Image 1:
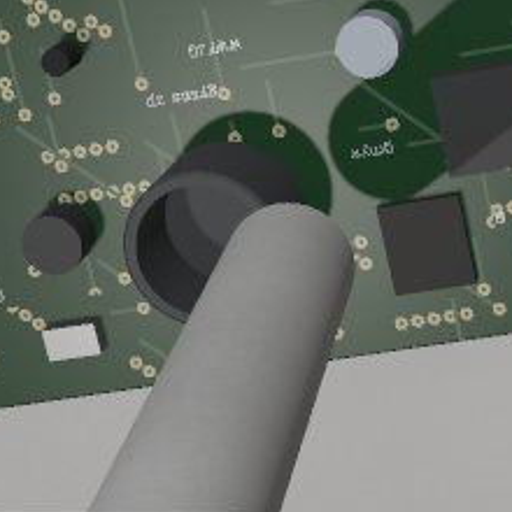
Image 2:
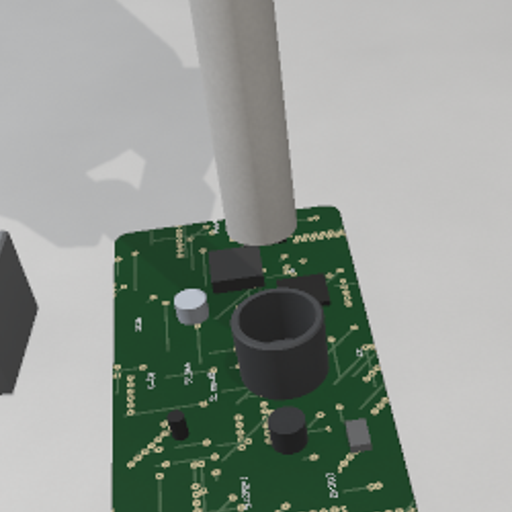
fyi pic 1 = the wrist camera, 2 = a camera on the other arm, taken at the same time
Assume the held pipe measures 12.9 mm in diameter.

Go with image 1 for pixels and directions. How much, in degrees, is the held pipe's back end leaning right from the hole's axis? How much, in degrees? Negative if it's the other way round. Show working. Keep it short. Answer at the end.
Tip at (290, 265)
50 mm back along its center line: (209, 458)
If it were straight, that would be at (158, 456)
The difference has a component of 51.0 px right
At about 12.58 px/mm, that's 51.0 / 12.58 = 4.1 mm
Its back end leans asin(4.1 / 50) = 5° that way, so its tip points left
Answer: 5
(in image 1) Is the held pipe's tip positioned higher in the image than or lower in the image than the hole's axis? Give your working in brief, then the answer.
Tip at (290, 265), hole at (202, 251)
Gap along the axis ≈ 11.4 mm
Pushed straight in, it lands at (312, 232)
Its miss has a component of 21.6 px toward the top of the picture
Scale that way ≈ 9.16 px/mm
Offset = 21.6 / 9.16 = 2.4 mm
Answer: higher
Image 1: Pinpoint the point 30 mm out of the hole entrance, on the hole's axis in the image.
(123, 346)
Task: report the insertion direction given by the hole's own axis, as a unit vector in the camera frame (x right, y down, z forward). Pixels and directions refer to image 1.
[0.08, -0.35, 0.93]
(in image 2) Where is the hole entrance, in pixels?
(277, 316)
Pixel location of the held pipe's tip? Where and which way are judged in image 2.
(261, 226)
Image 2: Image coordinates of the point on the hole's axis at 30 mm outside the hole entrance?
(255, 172)
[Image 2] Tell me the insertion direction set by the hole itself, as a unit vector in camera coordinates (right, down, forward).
[0.05, 0.65, 0.76]
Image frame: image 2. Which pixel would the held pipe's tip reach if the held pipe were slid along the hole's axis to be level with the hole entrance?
(269, 276)
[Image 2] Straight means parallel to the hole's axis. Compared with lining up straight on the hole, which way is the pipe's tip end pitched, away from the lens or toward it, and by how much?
Toward the lens, 5°
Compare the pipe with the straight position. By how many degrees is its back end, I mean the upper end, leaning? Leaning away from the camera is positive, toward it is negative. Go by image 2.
+5°
